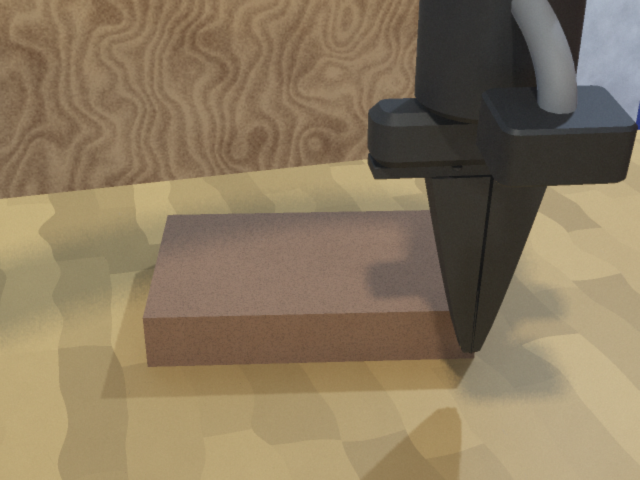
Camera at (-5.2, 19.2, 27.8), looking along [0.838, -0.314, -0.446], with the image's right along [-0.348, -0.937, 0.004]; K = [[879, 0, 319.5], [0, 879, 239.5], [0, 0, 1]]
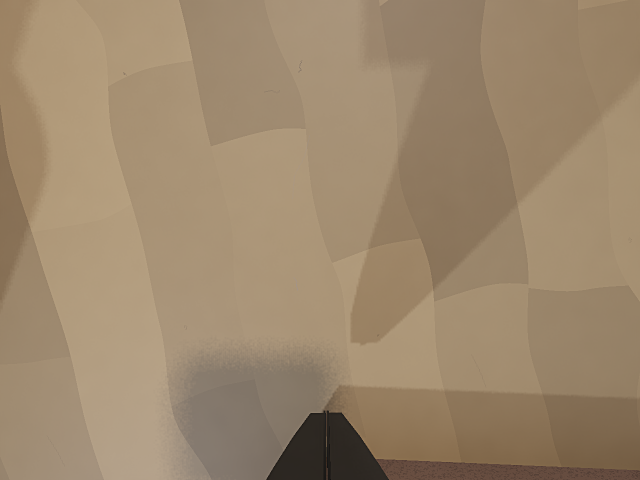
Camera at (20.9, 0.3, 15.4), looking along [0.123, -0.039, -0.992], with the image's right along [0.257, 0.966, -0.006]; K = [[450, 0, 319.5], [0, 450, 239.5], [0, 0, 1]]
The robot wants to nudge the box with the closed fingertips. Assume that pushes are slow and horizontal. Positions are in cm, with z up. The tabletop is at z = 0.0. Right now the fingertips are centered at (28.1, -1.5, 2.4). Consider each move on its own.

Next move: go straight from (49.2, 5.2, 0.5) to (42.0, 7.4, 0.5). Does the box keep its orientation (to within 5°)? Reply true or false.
false

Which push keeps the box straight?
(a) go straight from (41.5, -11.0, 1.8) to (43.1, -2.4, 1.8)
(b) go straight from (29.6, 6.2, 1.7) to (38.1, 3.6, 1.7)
(b)

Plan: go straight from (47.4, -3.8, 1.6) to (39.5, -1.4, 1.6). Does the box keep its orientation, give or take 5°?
No

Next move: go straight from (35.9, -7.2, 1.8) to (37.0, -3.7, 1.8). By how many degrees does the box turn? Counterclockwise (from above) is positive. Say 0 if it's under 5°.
0

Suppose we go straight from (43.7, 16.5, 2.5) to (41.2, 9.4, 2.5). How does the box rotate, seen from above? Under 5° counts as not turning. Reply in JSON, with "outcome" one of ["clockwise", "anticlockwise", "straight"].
{"outcome": "straight"}

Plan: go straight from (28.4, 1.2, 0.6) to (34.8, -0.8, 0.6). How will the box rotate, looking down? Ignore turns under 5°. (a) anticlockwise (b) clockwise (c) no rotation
a

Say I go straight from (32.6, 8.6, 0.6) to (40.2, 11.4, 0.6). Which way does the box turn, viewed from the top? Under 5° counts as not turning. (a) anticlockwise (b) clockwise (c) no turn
b

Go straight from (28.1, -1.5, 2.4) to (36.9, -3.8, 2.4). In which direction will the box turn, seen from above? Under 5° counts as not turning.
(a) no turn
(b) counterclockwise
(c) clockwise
b

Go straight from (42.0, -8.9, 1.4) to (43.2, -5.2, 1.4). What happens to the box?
It slides, and turns counterclockwise by about 10° (seen from above).

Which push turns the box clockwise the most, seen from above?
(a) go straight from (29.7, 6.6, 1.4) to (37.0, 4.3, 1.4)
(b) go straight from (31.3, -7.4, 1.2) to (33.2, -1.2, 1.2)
(b)
